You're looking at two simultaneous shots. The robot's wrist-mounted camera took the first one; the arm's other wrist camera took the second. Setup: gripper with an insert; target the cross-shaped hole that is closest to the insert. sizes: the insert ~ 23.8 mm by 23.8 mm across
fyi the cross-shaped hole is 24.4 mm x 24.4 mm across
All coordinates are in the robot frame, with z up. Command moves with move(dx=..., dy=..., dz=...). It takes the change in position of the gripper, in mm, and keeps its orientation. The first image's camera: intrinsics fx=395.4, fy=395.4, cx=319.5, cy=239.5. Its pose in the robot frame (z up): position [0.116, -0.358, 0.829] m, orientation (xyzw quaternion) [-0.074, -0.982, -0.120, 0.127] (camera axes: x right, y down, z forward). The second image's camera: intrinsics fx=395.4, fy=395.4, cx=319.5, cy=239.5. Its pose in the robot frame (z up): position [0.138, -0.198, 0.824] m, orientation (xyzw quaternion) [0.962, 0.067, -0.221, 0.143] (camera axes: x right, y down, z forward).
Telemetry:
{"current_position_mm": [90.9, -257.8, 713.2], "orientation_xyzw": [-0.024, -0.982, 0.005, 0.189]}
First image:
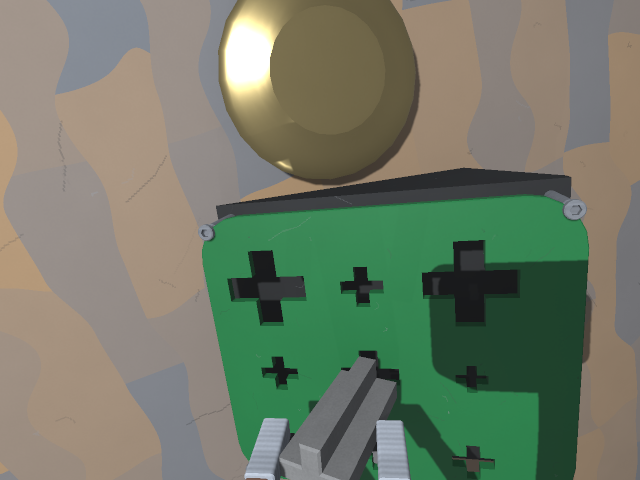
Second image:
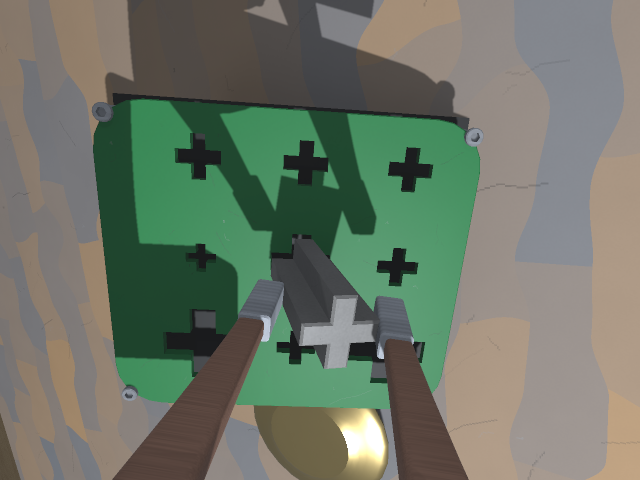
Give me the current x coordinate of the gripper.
90.9
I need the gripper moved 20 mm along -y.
move(dx=0.0, dy=-20.0, dz=0.0)
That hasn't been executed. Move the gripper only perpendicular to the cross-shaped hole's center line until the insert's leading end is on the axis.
move(dx=0.0, dy=0.0, dz=0.0)
